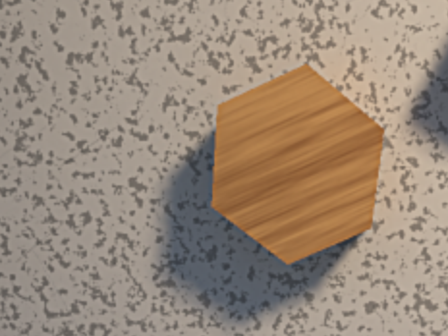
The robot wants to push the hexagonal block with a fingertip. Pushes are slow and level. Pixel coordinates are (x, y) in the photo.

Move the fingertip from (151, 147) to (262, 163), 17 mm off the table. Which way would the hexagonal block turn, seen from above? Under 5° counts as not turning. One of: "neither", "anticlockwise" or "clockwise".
neither
